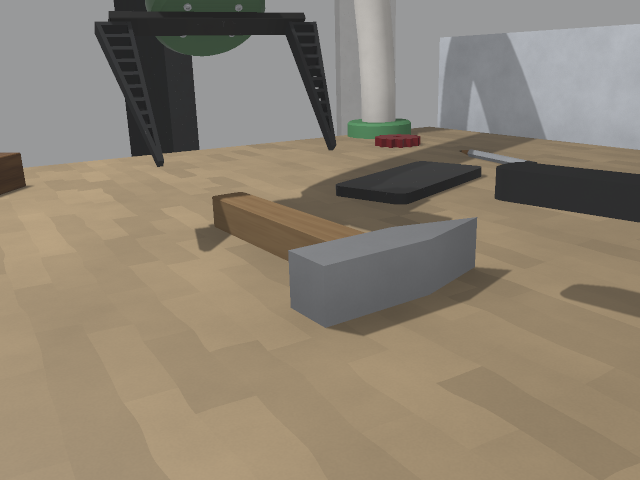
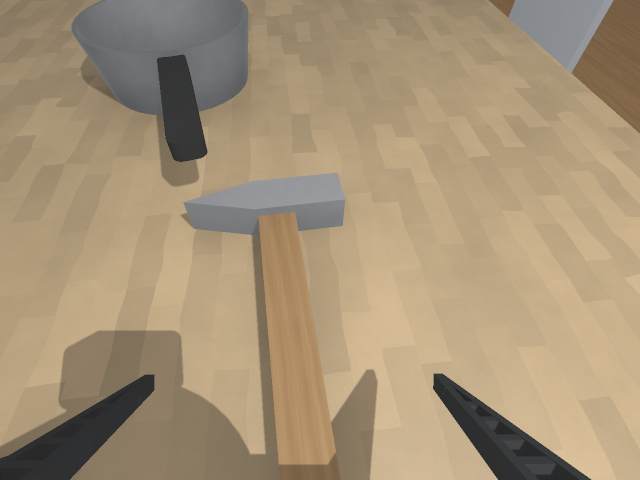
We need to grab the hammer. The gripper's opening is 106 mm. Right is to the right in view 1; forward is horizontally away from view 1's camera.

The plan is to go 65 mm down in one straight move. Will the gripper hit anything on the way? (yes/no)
yes
